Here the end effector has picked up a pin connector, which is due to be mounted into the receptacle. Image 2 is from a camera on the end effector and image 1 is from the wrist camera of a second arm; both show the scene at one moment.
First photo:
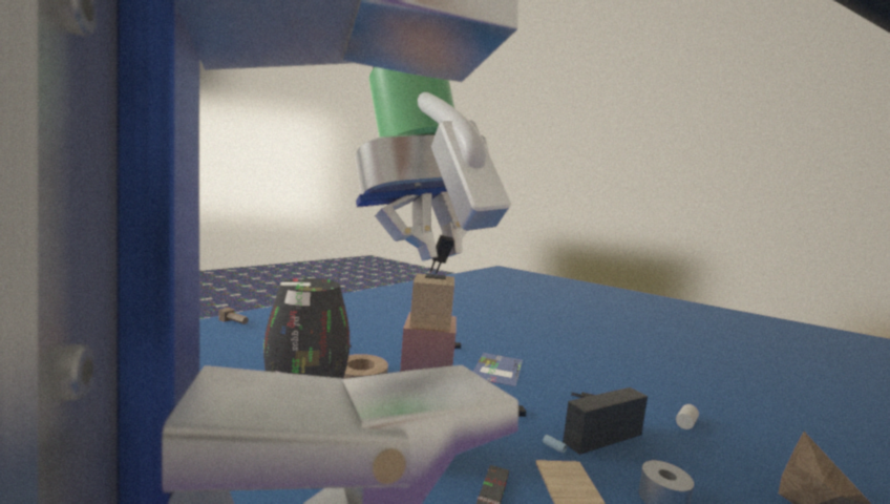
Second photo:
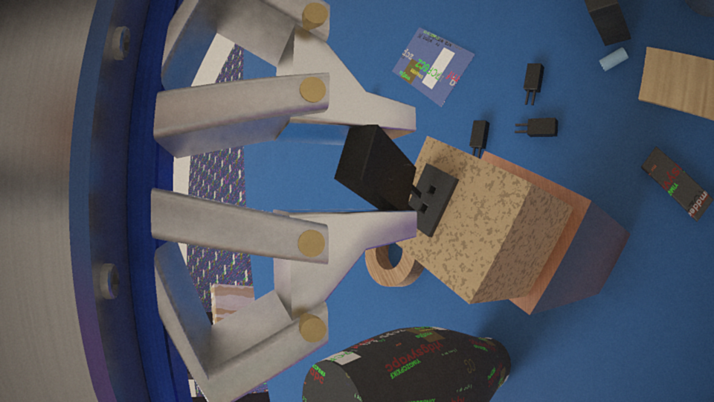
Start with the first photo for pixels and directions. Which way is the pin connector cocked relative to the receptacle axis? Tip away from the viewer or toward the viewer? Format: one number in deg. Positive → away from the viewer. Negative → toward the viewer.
14

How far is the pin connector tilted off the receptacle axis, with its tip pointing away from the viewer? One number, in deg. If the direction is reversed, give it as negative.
14

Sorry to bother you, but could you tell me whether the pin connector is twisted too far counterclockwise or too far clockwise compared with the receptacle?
Counterclockwise

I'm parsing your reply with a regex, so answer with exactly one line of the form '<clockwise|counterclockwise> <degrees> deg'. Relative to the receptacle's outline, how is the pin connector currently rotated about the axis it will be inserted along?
counterclockwise 23 deg

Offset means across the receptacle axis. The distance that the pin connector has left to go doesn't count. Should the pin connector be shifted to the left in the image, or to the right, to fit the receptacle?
It should be shifted to the right.

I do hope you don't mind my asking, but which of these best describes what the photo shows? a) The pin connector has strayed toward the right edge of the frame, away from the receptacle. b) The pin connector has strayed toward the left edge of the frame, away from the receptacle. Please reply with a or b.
b

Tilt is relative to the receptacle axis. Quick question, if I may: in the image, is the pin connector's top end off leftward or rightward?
It is off 16° rightward.
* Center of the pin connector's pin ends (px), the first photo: [433, 272]
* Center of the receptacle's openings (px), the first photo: [435, 275]
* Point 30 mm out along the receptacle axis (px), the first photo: [439, 237]
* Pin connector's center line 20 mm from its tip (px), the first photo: [442, 250]
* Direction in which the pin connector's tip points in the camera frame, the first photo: [-0.36, 0.86, 0.35]
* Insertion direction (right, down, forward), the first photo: [-0.09, 0.99, 0.13]
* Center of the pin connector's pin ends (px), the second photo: [416, 205]
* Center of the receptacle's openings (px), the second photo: [427, 198]
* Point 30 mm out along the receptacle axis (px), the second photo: [331, 173]
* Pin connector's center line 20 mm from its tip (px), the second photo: [382, 174]
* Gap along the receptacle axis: 2.2 mm
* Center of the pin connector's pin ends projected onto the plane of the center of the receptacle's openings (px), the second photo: [421, 206]
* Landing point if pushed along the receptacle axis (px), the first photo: [432, 275]

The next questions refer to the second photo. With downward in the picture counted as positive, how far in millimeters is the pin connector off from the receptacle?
+2.2 mm

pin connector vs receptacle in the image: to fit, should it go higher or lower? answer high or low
high
